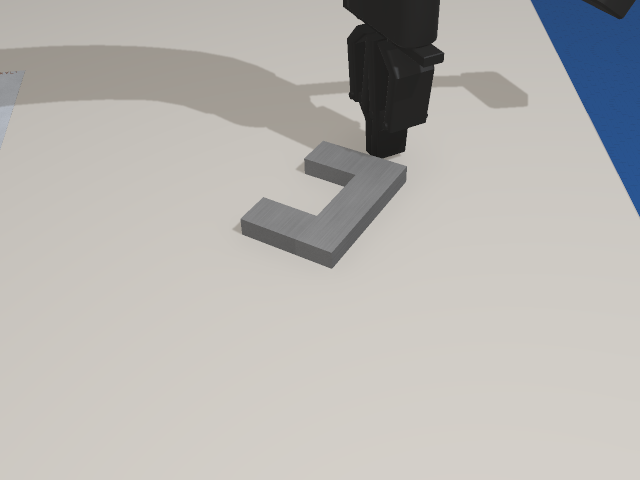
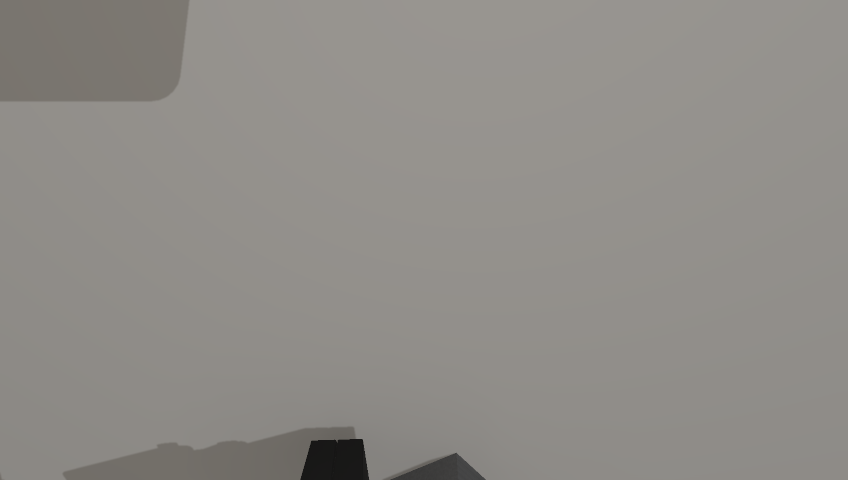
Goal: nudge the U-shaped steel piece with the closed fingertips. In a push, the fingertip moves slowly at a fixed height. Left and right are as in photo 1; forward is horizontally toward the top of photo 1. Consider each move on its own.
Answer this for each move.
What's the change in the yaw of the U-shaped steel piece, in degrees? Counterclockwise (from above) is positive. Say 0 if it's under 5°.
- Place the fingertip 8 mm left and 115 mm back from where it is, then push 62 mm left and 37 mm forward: -42
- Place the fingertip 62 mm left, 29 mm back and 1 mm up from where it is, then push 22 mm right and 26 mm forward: -24
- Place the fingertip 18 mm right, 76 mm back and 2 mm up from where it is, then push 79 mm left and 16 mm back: -29
